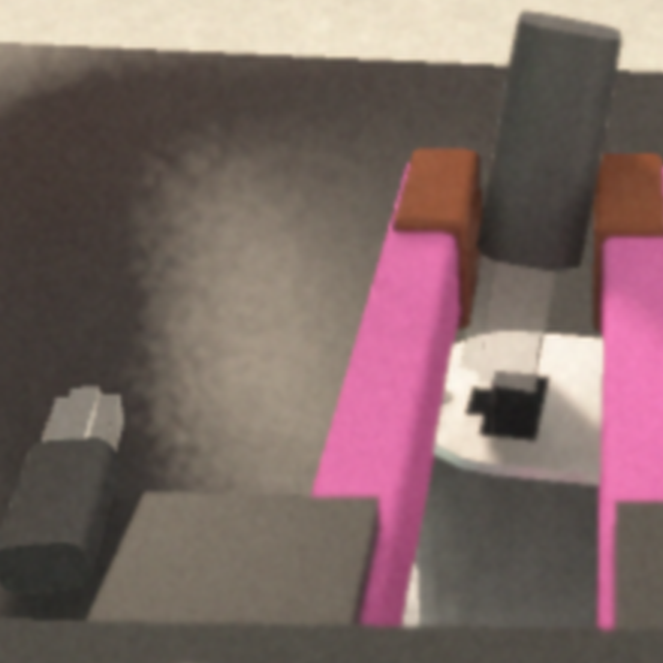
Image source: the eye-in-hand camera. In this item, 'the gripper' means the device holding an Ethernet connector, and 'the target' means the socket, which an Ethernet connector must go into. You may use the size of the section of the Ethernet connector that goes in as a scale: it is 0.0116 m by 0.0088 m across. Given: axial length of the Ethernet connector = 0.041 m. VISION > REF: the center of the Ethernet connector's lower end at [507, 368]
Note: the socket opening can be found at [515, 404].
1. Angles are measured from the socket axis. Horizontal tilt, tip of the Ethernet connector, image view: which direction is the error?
Left
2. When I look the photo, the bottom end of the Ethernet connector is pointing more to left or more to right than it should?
left
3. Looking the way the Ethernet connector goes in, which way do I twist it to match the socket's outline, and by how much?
Clockwise, 5.0°
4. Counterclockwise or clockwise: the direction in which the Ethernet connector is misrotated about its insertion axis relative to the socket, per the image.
counterclockwise
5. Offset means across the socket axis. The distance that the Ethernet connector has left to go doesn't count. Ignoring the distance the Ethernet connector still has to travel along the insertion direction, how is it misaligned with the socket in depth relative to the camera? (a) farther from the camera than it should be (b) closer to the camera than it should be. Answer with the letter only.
a
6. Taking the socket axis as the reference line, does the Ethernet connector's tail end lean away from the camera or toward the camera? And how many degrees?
away, 16.4 degrees
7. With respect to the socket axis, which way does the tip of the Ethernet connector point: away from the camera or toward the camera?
toward
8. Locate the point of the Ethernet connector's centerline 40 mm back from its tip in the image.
[568, 35]
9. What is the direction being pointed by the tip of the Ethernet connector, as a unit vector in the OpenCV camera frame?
[-0.19, 0.95, 0.23]
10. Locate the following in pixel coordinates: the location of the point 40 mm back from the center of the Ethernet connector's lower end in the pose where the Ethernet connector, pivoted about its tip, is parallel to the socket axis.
[509, 59]
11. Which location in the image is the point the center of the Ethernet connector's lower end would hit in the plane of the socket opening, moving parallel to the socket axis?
[507, 391]
